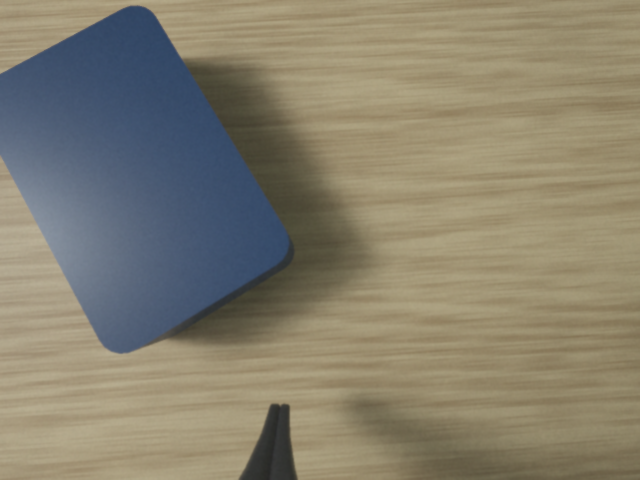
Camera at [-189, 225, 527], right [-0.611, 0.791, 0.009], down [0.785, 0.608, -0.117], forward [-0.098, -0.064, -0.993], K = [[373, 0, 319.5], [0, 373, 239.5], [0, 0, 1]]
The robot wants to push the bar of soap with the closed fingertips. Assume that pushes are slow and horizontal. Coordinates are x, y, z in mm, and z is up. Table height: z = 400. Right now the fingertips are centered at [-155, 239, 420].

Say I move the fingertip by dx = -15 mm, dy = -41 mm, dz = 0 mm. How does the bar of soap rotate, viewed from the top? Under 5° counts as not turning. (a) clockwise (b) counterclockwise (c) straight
c
